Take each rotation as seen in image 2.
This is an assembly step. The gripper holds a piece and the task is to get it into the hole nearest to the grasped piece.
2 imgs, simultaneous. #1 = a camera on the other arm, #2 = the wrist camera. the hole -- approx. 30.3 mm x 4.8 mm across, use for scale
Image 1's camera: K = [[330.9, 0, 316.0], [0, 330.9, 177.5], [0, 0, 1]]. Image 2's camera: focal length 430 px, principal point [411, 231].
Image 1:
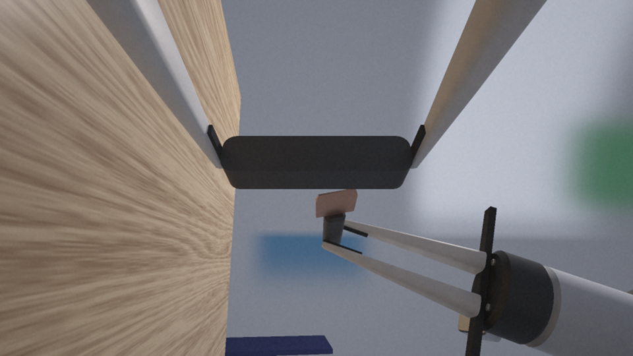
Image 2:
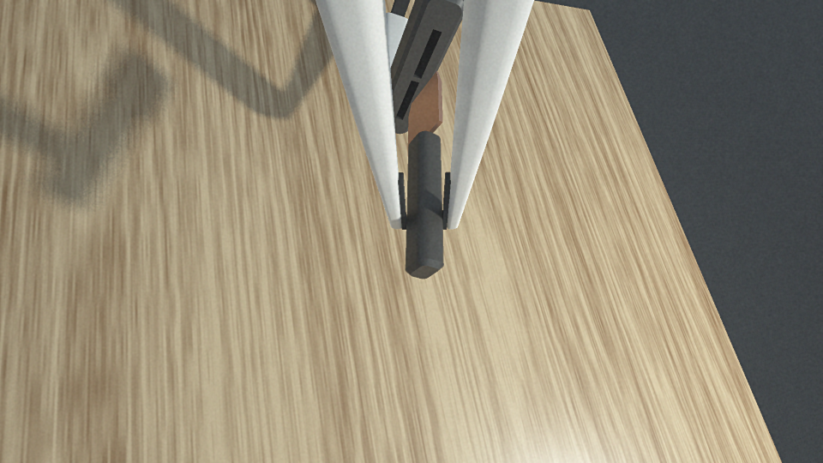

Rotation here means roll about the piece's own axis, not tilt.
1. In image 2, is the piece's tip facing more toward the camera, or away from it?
Away
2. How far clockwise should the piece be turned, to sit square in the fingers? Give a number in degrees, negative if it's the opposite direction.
-31.6
